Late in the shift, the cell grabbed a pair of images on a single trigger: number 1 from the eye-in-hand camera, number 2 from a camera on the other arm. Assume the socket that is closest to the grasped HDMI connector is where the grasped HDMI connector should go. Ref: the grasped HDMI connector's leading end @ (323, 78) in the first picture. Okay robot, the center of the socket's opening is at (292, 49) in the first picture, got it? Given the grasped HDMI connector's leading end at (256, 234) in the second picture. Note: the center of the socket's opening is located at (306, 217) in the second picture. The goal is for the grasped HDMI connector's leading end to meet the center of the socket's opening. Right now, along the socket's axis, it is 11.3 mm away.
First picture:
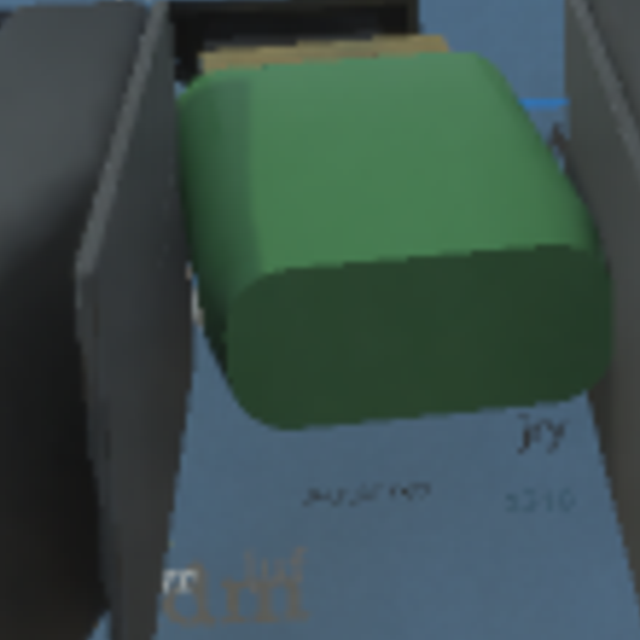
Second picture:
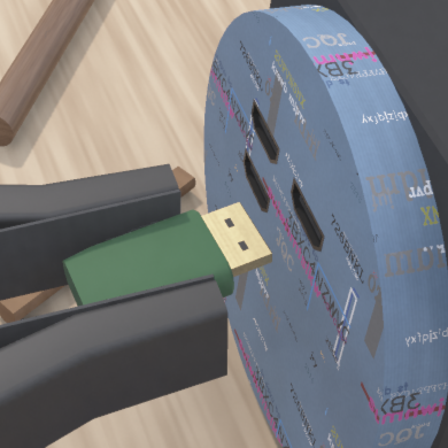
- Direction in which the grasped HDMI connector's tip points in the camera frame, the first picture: [-0.18, -0.36, 0.92]
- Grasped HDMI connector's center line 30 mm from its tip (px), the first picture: (399, 276)
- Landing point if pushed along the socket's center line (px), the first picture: (325, 48)
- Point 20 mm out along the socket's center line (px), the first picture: (282, 106)
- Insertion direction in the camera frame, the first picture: [-0.05, -0.23, 0.97]
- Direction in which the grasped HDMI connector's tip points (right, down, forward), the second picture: [0.93, -0.29, 0.23]
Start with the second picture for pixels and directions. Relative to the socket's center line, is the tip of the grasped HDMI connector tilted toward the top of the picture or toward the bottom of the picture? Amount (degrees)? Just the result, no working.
Up, 11°
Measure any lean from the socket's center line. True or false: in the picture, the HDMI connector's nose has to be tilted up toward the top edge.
False
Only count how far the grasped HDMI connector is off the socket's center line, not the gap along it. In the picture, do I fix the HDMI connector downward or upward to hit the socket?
Fix it upward in the picture.
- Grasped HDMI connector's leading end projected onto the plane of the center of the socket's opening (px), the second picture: (310, 225)
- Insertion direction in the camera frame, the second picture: [0.97, -0.10, 0.23]
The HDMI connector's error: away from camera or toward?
Toward the camera.
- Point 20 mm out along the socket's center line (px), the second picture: (210, 232)
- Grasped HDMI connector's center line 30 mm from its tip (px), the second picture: (113, 288)
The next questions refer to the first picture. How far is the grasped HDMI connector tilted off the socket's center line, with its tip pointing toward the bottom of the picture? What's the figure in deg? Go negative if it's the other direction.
-8
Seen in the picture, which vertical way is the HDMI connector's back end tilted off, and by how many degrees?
Down, 8°
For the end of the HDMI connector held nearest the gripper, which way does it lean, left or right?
right
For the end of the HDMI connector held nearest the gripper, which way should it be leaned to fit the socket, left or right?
left
